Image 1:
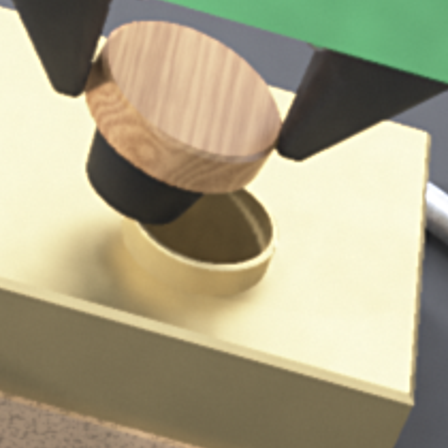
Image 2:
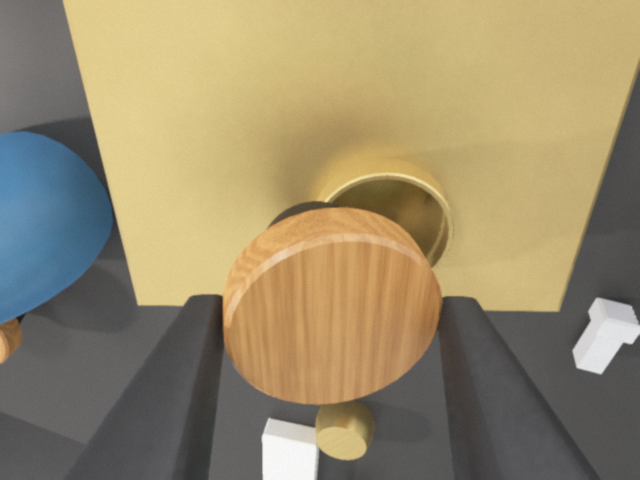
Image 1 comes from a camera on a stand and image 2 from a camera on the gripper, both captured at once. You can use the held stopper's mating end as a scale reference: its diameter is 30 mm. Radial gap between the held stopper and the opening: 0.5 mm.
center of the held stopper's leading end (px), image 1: [135, 184]
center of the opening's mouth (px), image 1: [205, 216]
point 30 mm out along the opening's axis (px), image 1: [243, 110]
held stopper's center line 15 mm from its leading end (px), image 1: [165, 135]
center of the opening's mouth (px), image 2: [382, 237]
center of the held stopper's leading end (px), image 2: [312, 246]
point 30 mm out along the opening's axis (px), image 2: [394, 323]
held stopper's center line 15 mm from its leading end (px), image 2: [323, 284]
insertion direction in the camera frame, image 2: [0.02, -0.56, 0.83]
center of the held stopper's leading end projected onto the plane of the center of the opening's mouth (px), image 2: [312, 238]
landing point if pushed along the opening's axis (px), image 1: [131, 196]

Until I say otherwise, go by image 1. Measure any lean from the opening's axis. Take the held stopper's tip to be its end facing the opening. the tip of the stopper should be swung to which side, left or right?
right

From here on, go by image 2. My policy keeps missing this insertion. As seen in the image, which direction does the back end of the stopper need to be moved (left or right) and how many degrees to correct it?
Left, 11 degrees

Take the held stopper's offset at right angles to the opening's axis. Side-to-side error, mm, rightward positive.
-16.6 mm
